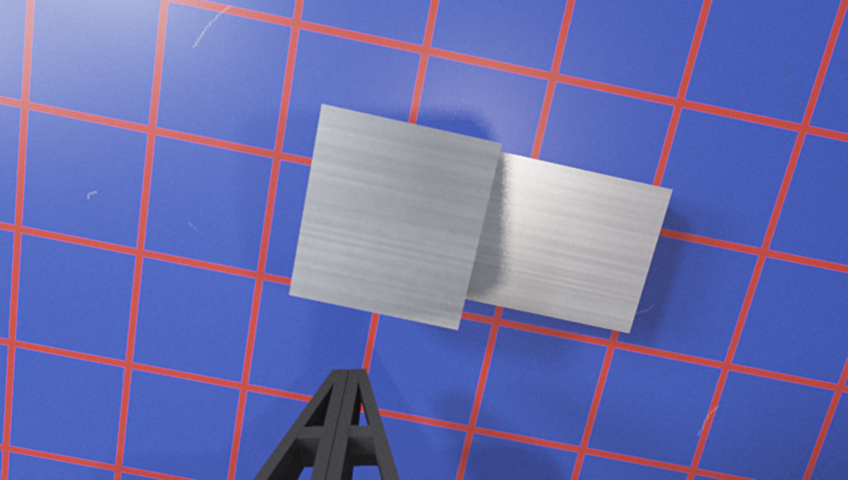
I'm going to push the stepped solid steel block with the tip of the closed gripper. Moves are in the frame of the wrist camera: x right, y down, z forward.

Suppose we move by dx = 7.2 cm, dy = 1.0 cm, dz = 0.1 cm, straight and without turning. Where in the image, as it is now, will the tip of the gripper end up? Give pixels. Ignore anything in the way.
(644, 419)

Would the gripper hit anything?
No.
